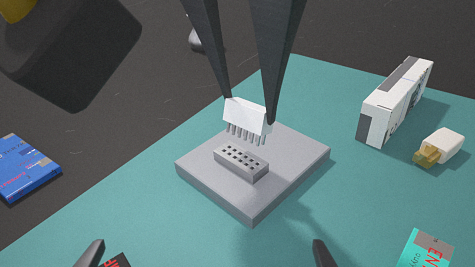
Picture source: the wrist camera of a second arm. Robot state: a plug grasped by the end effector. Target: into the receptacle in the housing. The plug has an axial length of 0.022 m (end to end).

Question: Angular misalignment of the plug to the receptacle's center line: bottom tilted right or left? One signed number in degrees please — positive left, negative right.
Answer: 10

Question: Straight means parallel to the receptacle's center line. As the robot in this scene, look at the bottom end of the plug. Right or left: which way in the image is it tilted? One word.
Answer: left

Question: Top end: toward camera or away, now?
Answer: away

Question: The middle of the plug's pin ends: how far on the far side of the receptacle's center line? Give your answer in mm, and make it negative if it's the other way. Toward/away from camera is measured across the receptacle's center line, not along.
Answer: 0

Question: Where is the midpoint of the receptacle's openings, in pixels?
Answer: [240, 156]

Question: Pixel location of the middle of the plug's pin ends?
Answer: [244, 138]

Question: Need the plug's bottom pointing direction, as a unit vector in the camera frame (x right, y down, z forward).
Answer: [-0.15, 0.94, 0.32]

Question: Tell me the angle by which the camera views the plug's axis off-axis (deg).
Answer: 70 deg

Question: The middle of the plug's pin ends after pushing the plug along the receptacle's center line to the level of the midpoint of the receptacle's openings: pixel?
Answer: [245, 156]

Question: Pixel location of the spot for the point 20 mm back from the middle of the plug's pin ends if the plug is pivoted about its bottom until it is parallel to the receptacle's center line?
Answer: [243, 111]

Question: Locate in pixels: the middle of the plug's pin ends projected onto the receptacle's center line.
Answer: [239, 138]
